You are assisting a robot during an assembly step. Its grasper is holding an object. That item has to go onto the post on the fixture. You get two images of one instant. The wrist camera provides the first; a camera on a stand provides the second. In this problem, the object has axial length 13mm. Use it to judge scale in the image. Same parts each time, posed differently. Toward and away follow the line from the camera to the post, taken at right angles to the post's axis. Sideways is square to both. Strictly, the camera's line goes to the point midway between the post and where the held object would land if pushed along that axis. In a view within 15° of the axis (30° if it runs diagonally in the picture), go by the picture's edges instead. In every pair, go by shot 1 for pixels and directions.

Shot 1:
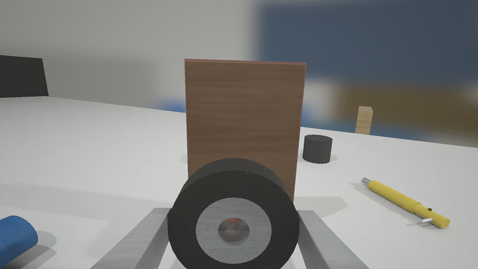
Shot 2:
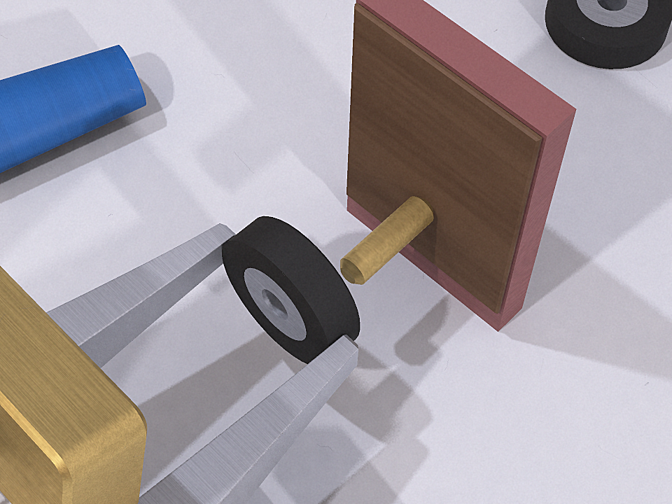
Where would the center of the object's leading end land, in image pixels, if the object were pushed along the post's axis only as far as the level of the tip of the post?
(233, 197)

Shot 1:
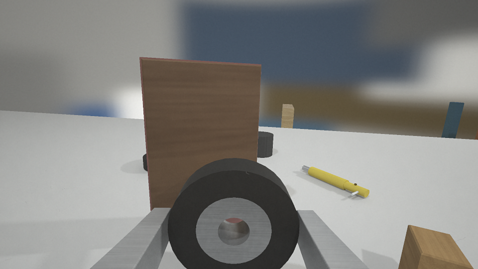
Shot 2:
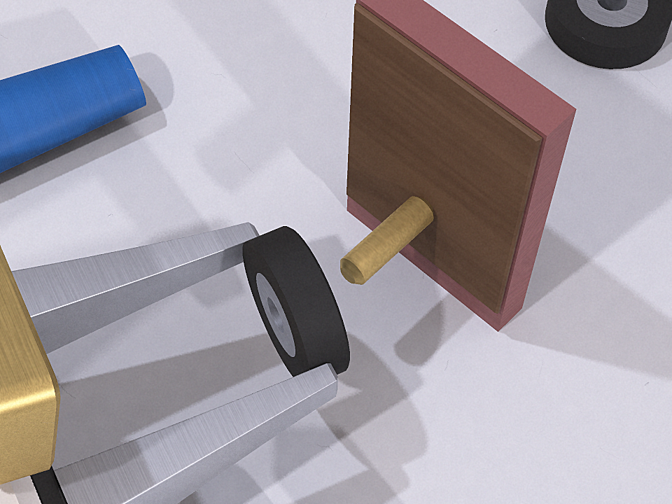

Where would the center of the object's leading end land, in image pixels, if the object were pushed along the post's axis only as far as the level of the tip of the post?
(224, 195)

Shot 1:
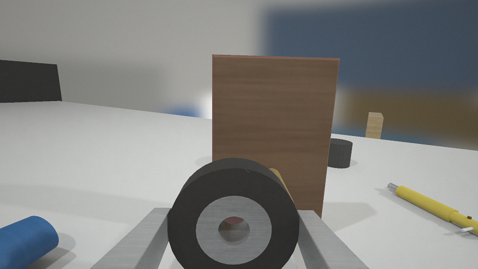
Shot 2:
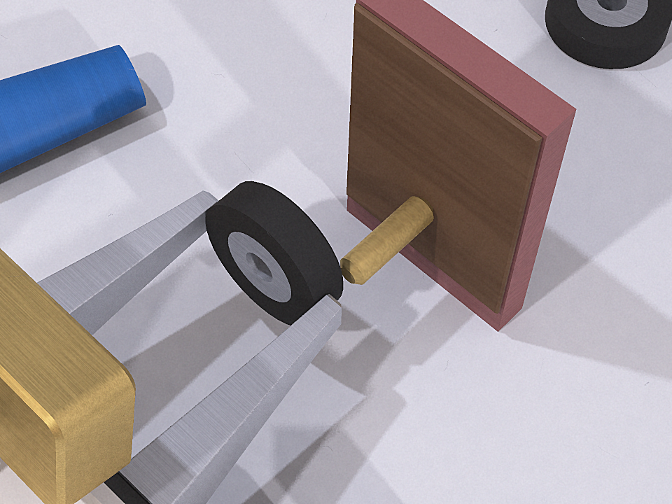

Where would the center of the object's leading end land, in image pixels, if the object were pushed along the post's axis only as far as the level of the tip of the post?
(233, 207)

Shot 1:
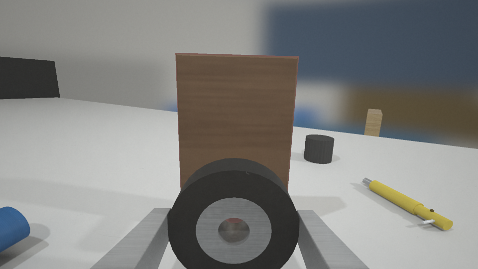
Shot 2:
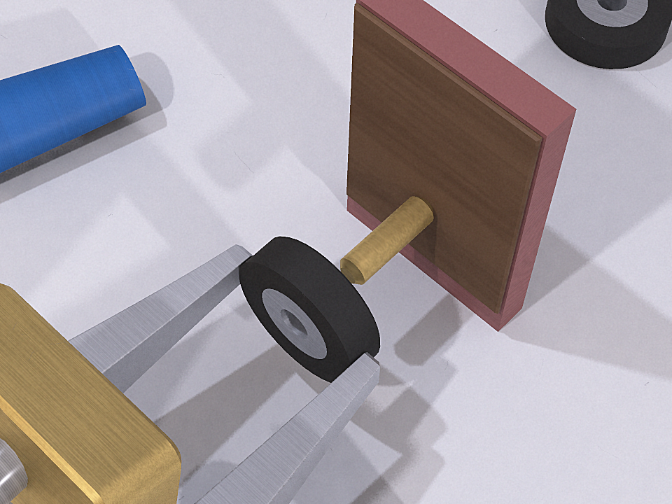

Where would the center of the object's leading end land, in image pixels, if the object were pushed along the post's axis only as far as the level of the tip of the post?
(234, 198)

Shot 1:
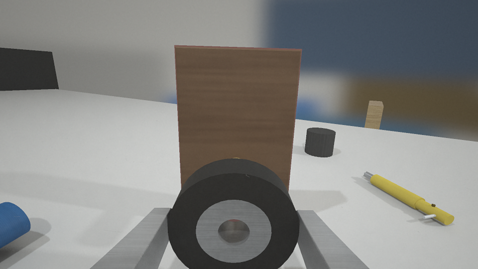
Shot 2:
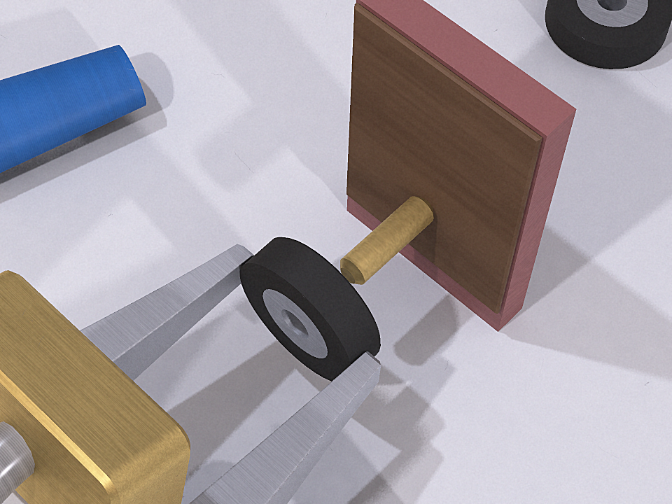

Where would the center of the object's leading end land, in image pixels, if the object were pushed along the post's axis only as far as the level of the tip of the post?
(234, 197)

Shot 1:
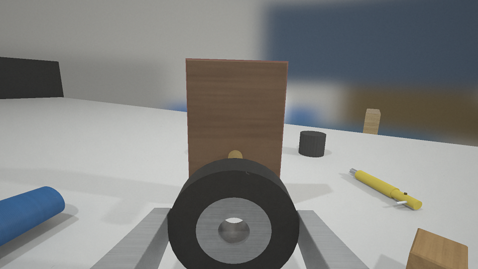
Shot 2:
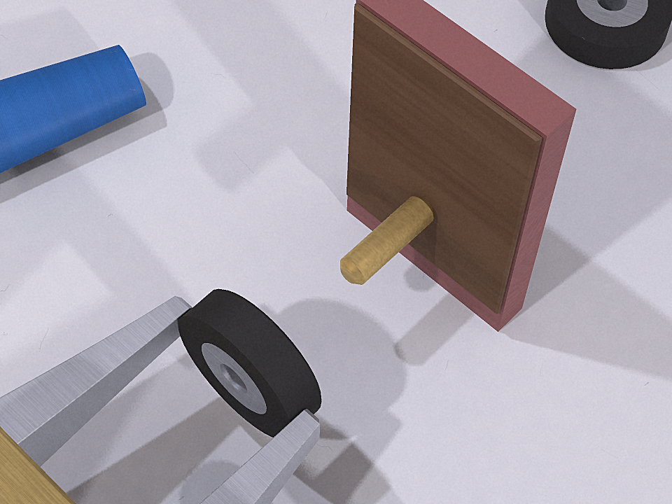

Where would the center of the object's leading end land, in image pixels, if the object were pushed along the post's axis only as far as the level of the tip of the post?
(235, 175)
